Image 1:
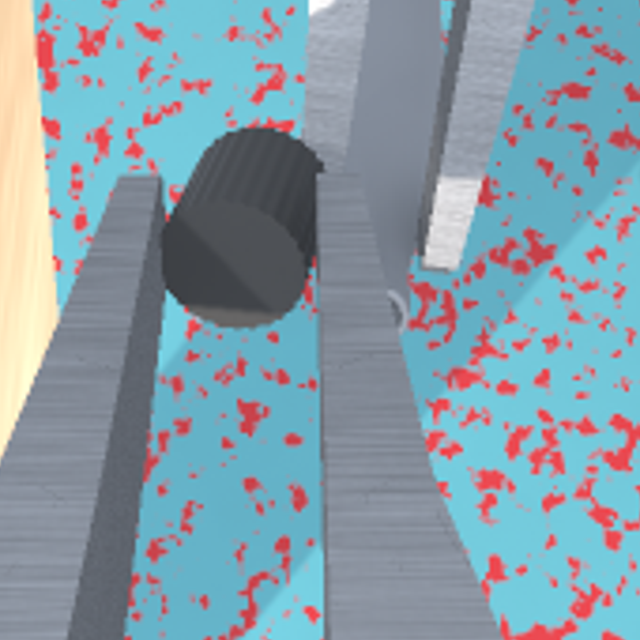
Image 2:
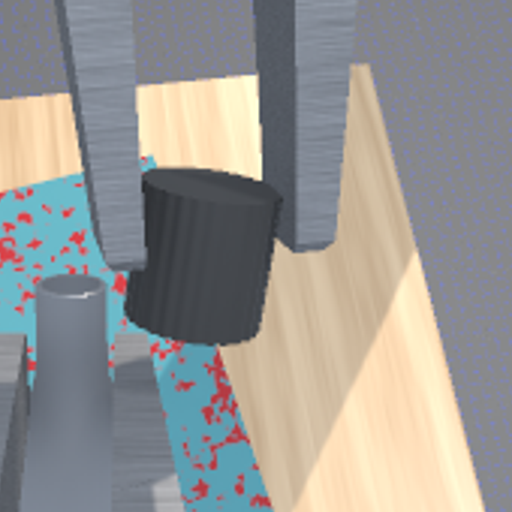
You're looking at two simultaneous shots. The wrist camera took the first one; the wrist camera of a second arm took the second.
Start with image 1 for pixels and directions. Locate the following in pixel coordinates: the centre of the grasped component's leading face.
x=263, y=188
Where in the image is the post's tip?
x=369, y=316
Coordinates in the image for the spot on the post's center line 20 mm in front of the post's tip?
x=367, y=413
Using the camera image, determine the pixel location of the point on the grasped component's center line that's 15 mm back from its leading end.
x=238, y=248
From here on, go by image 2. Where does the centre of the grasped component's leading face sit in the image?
x=191, y=318
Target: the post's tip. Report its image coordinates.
x=71, y=284
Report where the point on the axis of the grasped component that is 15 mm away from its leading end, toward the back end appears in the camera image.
x=207, y=213
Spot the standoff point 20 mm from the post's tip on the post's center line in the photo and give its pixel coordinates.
x=69, y=159
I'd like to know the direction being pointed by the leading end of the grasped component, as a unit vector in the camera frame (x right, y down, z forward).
[-0.12, 0.95, 0.29]
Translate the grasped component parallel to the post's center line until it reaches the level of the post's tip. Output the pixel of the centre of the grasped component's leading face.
x=191, y=331
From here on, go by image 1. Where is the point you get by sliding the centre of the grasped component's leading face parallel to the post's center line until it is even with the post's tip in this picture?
x=264, y=180
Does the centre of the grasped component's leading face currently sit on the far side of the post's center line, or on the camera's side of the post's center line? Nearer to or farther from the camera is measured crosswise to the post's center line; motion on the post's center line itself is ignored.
Camera's side
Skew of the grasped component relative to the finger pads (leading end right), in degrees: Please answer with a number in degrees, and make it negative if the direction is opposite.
+11
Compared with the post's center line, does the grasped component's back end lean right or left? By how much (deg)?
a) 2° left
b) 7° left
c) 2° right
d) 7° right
b
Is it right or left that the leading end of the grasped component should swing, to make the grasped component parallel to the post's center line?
Left
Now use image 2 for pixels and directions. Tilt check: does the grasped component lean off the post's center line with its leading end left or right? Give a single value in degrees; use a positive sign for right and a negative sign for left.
-7
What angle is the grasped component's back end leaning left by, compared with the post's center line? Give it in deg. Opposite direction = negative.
-7
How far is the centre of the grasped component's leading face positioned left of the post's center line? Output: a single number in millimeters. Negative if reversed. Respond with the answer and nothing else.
-17.6
